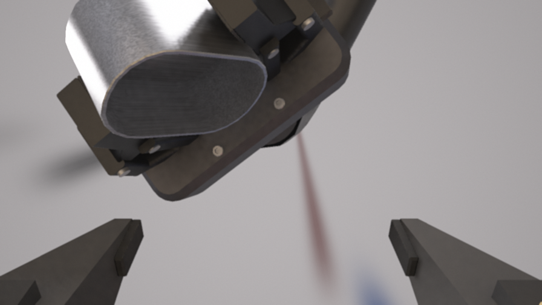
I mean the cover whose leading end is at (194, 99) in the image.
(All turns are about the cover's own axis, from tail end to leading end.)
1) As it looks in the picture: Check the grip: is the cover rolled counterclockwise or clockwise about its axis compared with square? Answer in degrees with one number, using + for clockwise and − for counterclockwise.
-30

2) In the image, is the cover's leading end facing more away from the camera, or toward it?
toward
